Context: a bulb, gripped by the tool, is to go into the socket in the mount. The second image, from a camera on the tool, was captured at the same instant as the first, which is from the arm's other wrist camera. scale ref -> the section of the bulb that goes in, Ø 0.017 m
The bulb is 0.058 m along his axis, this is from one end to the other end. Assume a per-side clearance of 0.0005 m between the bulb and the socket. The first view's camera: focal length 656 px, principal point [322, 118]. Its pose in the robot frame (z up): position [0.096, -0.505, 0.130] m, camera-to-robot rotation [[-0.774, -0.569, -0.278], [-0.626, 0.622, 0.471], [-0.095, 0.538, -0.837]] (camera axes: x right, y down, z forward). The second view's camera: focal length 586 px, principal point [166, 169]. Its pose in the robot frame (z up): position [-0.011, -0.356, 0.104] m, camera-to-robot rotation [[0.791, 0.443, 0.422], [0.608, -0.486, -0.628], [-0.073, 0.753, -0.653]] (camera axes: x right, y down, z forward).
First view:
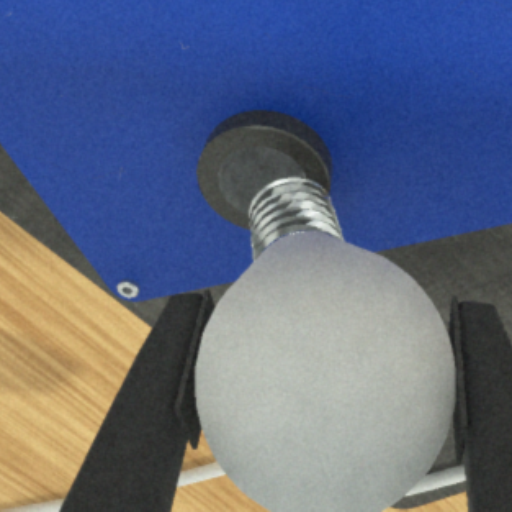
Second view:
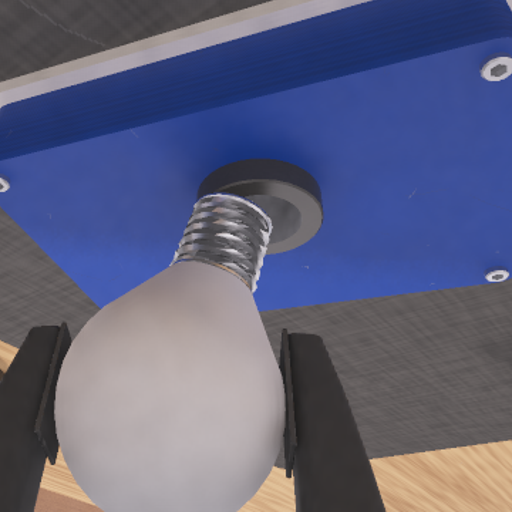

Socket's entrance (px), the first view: [262, 183]
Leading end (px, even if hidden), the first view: [290, 209]
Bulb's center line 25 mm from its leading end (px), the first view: [310, 303]
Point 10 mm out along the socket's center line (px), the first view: [253, 217]
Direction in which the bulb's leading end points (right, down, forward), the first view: [-0.18, -0.50, 0.85]
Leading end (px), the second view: [233, 216]
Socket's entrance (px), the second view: [258, 221]
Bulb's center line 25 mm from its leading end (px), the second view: [195, 325]
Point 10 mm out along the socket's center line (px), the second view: [260, 261]
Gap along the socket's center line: 2.2 mm
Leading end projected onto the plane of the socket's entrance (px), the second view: [233, 208]
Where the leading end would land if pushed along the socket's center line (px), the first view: [291, 201]

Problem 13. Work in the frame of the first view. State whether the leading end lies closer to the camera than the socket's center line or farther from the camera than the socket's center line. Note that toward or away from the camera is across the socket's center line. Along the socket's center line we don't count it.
Farther

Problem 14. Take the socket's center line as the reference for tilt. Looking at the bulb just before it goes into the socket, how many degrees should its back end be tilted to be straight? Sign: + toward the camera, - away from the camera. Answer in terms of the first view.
-6°

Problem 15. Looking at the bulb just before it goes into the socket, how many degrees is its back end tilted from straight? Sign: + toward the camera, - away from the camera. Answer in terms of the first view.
+6°

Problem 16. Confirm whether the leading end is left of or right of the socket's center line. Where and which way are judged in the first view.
Right

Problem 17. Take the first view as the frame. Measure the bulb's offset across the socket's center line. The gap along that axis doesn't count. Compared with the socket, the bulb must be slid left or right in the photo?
Left

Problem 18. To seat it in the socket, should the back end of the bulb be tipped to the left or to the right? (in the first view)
left

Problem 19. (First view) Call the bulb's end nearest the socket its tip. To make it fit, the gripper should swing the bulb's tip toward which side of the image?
Right

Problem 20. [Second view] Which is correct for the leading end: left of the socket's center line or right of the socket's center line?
Left
